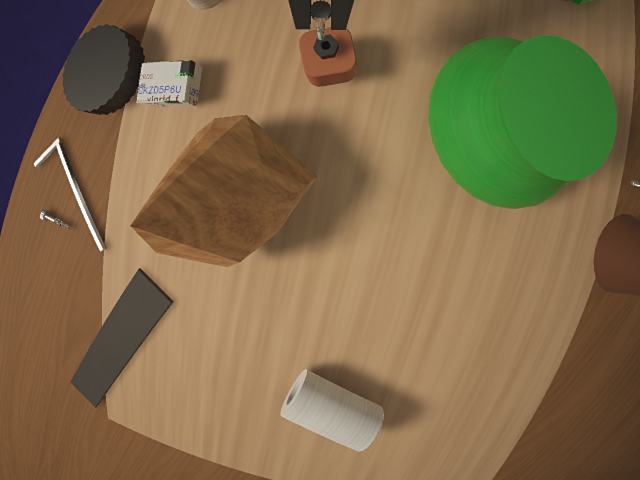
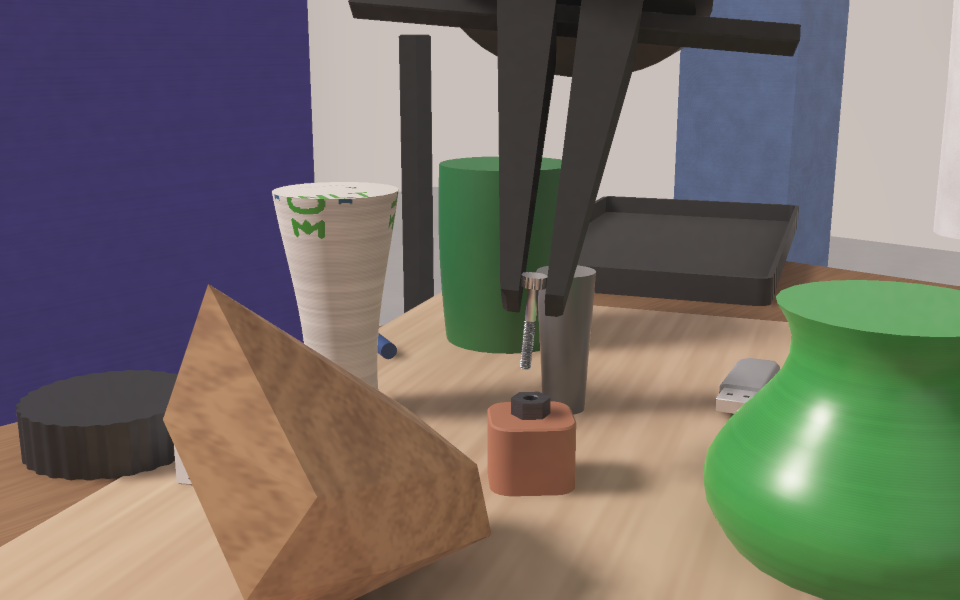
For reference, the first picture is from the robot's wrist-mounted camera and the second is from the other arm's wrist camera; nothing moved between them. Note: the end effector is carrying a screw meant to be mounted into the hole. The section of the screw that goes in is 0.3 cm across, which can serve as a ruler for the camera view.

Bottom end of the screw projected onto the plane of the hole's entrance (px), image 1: (322, 43)
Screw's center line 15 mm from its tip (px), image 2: (530, 314)
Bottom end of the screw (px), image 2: (525, 368)
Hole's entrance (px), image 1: (325, 45)
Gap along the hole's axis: 8.0 mm
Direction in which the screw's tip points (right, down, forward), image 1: [0.00, -0.18, 0.98]

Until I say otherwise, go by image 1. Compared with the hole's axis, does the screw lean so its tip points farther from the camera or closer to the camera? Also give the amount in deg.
1° farther

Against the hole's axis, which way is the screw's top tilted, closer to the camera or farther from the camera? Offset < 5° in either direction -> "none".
none
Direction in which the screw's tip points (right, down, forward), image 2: [-0.08, 0.96, 0.26]

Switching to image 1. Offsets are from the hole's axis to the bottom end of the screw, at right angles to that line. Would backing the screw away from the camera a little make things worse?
Yes

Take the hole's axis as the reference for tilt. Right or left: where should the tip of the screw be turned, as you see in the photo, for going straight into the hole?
right
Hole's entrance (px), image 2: (530, 397)
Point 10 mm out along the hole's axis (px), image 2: (531, 362)
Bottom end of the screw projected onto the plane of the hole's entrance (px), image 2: (525, 396)
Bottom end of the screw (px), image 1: (320, 36)
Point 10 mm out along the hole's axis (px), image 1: (324, 36)
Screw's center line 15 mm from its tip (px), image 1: (320, 21)

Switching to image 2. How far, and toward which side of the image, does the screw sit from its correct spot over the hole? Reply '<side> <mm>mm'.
left 1.5mm

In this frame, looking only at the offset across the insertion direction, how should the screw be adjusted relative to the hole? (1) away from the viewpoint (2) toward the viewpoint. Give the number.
2

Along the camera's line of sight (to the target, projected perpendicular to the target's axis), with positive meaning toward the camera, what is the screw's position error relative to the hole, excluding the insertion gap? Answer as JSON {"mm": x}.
{"mm": -0.8}
